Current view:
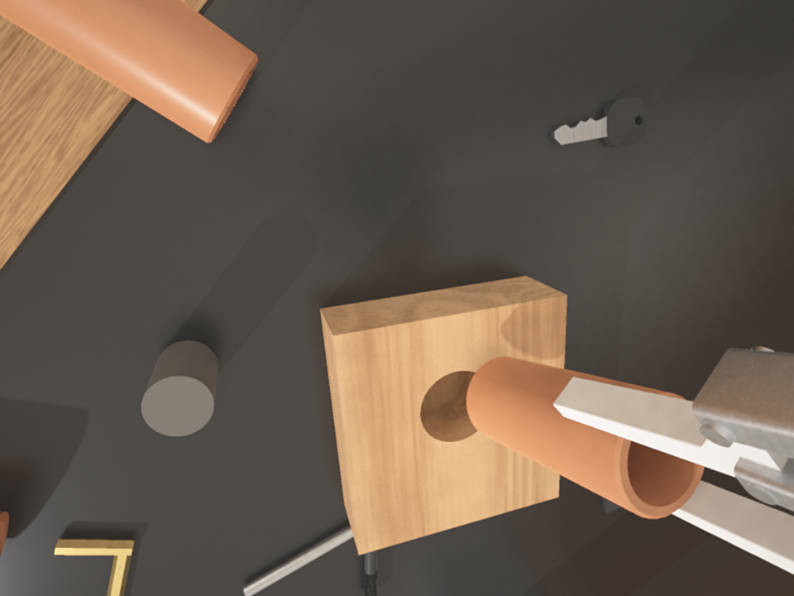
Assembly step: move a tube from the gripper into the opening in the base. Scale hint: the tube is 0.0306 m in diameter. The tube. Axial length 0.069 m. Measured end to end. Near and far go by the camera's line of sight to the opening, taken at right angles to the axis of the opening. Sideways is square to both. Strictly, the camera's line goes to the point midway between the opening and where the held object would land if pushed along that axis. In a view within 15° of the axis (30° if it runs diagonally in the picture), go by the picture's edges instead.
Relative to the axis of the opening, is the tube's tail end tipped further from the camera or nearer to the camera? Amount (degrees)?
8° nearer
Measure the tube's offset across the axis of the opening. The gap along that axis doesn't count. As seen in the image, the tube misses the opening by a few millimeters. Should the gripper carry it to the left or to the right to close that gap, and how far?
To the left, 15 mm
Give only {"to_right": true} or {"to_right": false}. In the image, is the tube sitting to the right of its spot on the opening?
{"to_right": true}
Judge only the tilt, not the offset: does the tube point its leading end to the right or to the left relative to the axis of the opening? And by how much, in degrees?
14° left
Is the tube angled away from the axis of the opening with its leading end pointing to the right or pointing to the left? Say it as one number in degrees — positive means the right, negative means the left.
-14
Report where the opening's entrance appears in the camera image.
(457, 407)
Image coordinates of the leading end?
(502, 397)
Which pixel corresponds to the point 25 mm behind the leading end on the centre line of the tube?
(546, 413)
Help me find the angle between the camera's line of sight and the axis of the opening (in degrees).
38
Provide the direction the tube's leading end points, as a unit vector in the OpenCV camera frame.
[-0.37, -0.02, 0.93]
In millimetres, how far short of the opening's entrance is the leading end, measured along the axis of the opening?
11 mm
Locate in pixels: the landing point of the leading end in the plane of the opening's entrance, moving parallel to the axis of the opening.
(488, 384)
